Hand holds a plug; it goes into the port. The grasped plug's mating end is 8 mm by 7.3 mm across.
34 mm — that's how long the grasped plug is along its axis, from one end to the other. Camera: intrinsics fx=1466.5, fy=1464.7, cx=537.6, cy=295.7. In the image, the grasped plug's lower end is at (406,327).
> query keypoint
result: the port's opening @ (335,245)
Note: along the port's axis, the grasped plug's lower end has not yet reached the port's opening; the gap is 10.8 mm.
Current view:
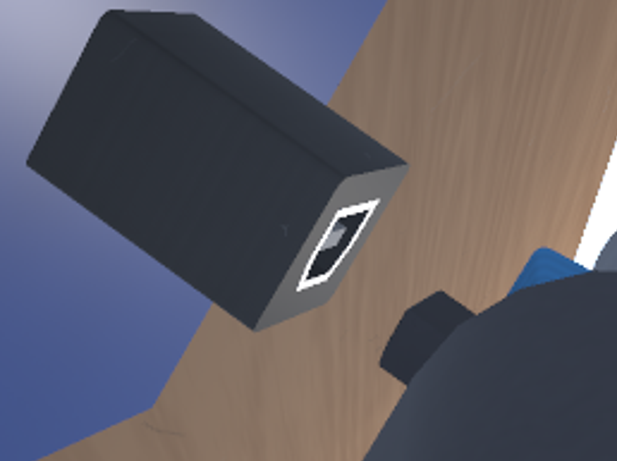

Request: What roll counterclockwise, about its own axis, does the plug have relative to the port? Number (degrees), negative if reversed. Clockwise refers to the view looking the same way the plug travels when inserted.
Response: 6

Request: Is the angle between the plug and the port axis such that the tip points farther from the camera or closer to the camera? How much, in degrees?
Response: farther, 1°

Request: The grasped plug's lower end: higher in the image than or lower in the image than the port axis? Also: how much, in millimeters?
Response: lower, 2.5 mm

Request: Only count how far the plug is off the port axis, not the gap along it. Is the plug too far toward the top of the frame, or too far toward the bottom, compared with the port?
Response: Too far toward the bottom
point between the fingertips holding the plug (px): (549,399)
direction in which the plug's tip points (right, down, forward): [-0.81, -0.57, 0.14]
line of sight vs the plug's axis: 78°
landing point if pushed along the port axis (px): (318,264)
